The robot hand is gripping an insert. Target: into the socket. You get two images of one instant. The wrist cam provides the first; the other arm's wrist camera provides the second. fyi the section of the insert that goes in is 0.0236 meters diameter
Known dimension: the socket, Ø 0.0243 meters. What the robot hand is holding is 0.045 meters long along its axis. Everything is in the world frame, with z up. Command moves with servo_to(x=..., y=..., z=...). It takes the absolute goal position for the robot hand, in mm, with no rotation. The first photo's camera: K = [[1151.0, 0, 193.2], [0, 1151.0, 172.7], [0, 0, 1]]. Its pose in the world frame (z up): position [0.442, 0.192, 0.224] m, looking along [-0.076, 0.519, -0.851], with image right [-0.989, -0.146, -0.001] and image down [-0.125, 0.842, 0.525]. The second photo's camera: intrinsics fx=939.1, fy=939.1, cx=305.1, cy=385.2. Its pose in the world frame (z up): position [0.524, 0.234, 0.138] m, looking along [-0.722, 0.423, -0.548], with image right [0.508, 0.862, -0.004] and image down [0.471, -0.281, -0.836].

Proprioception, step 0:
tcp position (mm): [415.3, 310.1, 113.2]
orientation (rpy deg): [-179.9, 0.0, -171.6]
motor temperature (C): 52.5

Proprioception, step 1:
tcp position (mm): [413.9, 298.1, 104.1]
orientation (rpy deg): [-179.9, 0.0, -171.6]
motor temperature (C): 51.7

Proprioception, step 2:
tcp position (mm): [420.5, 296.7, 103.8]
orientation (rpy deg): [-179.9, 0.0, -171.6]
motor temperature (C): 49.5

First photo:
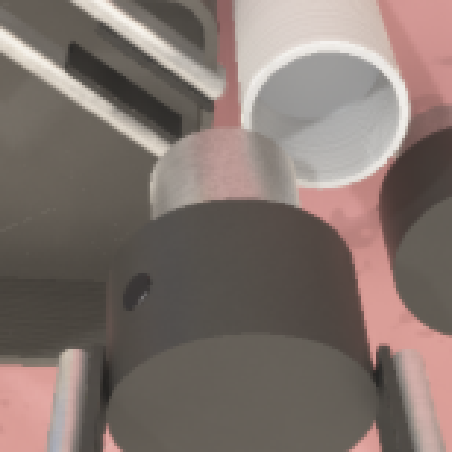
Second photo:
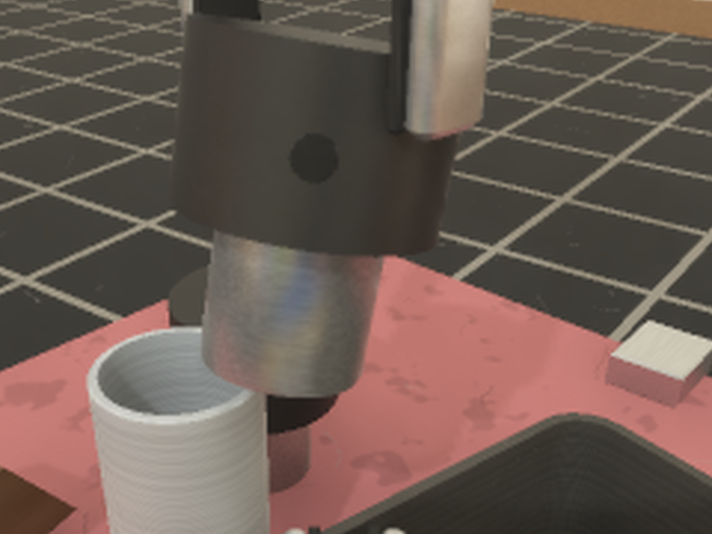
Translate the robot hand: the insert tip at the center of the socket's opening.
servo_to(x=405.1, y=286.7, z=97.8)

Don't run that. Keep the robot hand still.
servo_to(x=420.5, y=296.7, z=103.8)

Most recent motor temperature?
49.5 C
